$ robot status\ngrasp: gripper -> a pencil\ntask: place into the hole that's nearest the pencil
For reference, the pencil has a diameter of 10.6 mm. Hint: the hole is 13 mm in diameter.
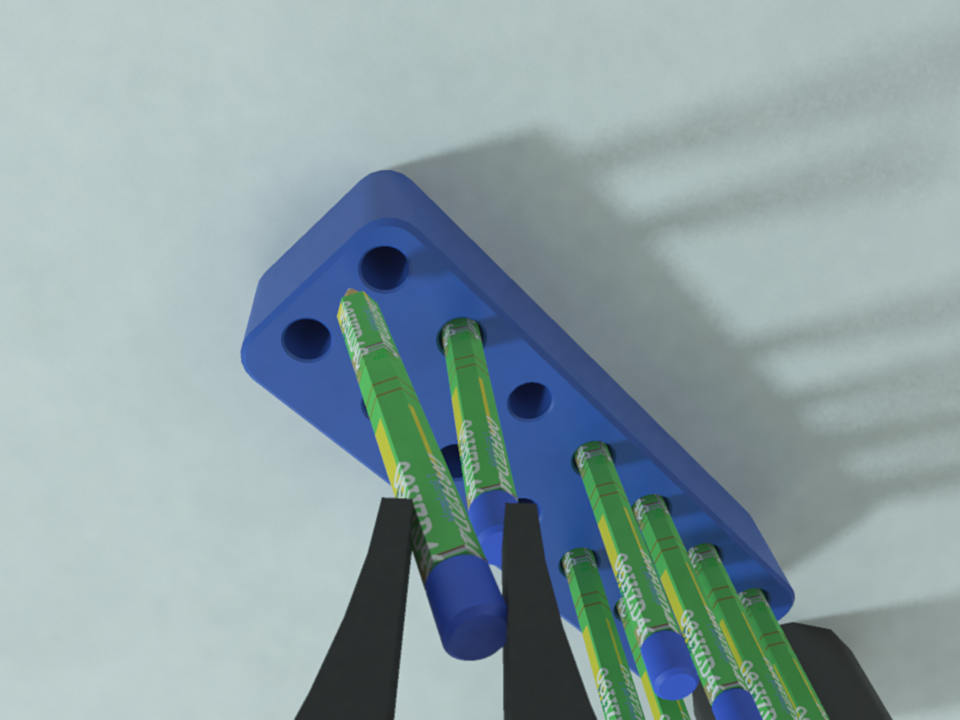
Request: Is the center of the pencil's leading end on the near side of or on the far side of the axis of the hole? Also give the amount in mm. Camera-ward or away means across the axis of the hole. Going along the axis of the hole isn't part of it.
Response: far side, 4 mm

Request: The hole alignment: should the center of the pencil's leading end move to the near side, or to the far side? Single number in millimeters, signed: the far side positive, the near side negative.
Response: -4

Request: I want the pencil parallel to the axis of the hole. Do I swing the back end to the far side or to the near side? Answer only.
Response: far side

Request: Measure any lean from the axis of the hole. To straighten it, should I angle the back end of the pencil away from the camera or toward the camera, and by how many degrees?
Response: Away from the camera, 2.4 degrees

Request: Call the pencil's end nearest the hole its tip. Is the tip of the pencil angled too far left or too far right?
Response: Too far left

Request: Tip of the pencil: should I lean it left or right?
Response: Right.
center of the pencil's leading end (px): (349, 289)
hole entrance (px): (385, 269)
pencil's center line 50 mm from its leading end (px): (382, 378)
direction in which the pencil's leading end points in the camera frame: [-0.26, -0.45, 0.85]
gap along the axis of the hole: 5 mm
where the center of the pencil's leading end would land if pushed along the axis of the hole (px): (350, 282)
